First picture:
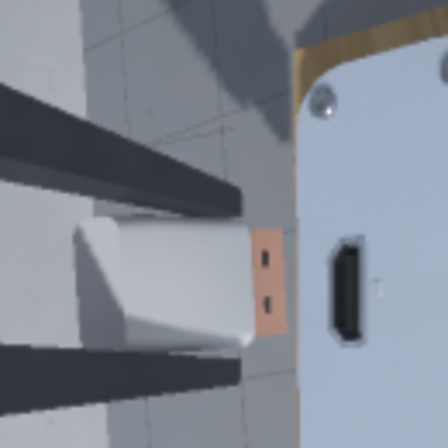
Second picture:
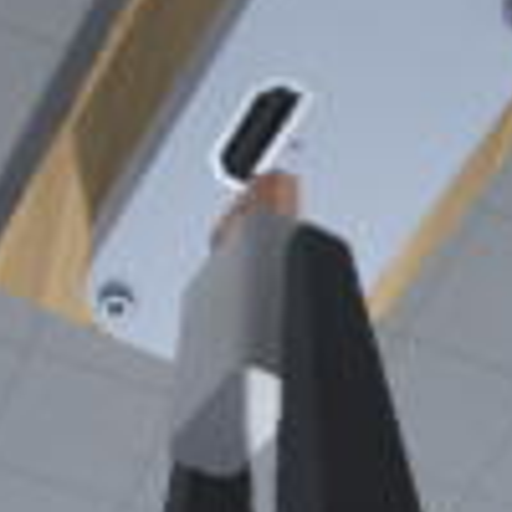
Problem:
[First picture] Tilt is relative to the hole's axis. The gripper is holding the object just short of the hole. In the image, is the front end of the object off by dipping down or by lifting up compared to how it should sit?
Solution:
up

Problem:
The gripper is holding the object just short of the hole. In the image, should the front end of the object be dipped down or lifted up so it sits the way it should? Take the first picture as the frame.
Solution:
down
